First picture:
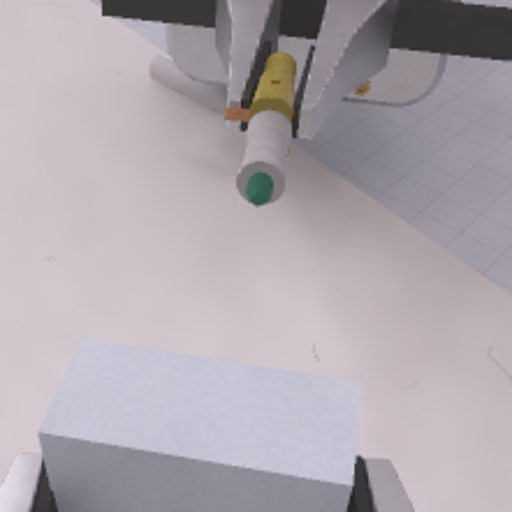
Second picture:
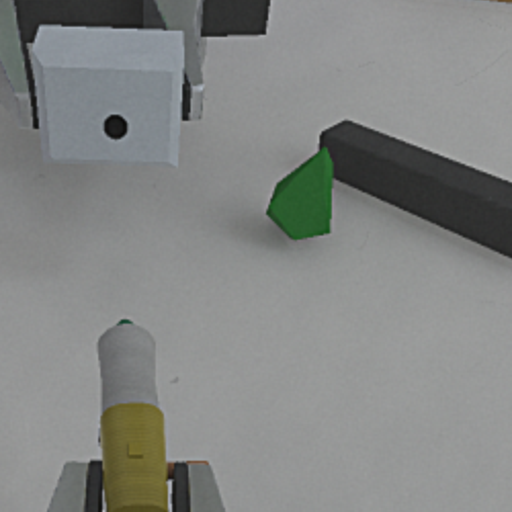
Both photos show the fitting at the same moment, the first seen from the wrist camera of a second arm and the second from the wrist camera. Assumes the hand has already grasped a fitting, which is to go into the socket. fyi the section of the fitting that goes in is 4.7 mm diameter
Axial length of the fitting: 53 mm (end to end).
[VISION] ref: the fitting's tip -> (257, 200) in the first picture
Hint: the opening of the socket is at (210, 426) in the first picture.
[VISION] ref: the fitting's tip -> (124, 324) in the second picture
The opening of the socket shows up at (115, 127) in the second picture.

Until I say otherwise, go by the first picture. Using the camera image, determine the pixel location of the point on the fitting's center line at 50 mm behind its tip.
(279, 74)

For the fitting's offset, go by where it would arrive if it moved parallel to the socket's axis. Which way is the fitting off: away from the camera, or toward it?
away

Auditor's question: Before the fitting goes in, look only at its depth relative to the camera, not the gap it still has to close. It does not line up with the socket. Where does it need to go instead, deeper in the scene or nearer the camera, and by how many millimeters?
Nearer the camera, 5.6 mm

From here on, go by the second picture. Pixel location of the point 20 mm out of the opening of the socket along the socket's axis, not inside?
(111, 174)

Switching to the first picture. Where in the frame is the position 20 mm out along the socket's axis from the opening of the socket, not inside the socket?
(240, 321)

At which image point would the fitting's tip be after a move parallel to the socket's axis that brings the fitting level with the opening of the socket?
(180, 447)

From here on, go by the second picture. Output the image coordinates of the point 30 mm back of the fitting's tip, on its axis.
(134, 470)

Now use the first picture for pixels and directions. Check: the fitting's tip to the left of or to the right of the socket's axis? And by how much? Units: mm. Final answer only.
Left, 2.8 mm

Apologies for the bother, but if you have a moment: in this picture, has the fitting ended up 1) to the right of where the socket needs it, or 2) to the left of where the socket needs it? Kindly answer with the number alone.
2

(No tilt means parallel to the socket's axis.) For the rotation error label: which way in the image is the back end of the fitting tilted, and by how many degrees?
Left, 4°

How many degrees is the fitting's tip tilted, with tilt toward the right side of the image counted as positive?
4°

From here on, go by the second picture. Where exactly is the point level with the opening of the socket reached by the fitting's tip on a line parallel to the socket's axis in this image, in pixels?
(133, 151)

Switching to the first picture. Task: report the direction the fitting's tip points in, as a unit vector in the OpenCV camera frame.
[-0.12, 0.75, -0.66]

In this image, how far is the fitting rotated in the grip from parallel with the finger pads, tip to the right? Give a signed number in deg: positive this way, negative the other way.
4
